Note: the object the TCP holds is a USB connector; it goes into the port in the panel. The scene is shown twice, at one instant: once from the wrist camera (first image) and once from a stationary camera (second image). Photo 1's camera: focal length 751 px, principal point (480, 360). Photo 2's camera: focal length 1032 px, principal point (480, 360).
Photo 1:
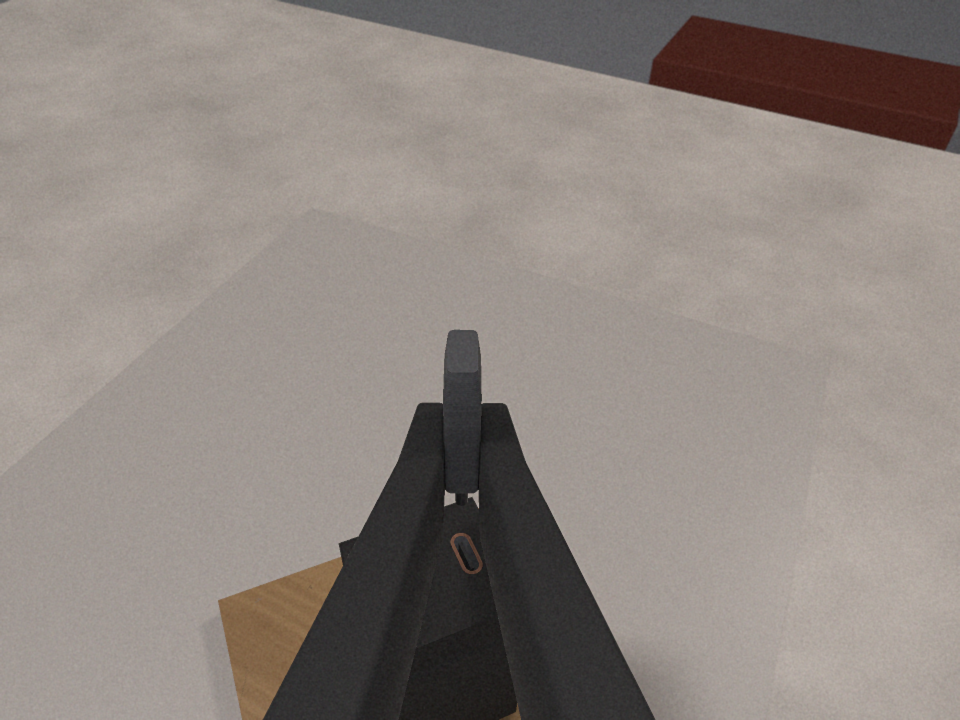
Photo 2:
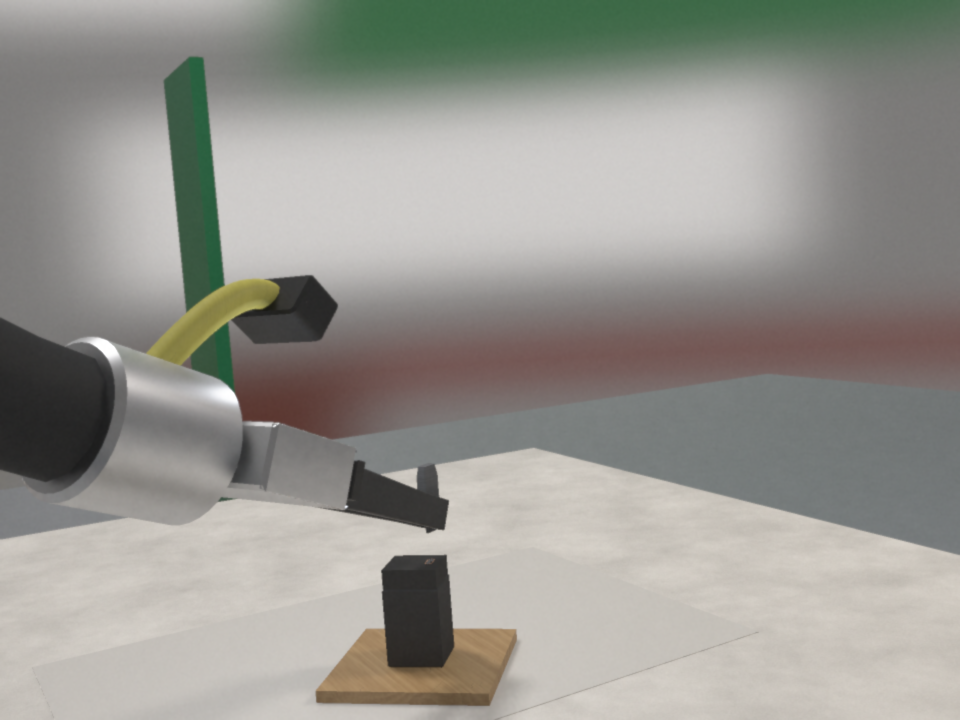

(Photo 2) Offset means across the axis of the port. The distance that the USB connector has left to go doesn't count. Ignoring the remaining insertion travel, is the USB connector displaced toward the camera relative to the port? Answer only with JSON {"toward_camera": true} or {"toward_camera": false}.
{"toward_camera": false}

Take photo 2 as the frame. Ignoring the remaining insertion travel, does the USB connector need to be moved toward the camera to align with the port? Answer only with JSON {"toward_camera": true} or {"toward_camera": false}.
{"toward_camera": true}

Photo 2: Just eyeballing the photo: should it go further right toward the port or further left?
It should go further left.

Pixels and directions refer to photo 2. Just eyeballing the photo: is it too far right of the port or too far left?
It's too far right.

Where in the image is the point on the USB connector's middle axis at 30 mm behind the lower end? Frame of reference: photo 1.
(462, 384)

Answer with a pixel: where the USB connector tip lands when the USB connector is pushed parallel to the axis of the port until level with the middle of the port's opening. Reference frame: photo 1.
(461, 533)

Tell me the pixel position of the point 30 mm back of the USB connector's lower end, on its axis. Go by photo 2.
(427, 479)

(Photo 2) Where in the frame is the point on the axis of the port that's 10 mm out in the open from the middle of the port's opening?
(428, 544)

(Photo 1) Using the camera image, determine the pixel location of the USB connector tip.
(461, 489)

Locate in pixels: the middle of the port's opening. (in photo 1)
(466, 553)

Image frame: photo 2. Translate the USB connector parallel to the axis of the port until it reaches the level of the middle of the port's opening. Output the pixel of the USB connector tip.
(433, 558)

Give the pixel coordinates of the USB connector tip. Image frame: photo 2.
(431, 531)

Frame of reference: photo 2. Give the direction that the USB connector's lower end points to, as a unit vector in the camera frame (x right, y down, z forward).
[0.07, 0.99, 0.10]

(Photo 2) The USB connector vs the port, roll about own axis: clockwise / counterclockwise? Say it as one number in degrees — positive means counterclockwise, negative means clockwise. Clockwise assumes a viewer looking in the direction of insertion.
-23.0

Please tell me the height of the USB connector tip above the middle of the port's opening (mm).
15.8 mm

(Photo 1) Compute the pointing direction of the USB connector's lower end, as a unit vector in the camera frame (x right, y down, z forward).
[-0.02, 0.72, 0.70]

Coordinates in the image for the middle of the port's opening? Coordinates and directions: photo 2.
(429, 561)

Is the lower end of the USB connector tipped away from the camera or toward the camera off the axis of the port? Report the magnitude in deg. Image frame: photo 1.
0.0 deg

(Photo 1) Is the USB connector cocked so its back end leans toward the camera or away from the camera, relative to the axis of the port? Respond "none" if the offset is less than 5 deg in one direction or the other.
none
